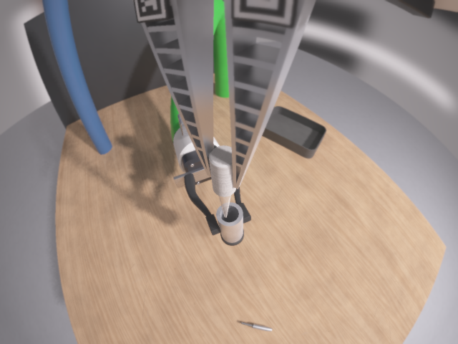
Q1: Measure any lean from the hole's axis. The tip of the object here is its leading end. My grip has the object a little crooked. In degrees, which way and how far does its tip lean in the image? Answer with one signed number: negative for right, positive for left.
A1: 3°
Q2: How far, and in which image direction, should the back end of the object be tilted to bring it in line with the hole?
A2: 3° to the left
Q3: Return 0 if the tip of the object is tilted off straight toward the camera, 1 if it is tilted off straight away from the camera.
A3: 1
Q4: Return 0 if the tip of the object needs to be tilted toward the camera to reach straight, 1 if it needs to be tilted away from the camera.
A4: 0
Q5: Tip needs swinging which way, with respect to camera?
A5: Toward the camera.
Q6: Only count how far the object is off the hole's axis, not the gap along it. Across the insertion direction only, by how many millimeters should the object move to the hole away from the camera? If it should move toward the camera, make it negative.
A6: +5.0 mm
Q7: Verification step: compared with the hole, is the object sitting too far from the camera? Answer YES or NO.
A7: NO
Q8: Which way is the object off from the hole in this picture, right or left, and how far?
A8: Left, 4.2 mm
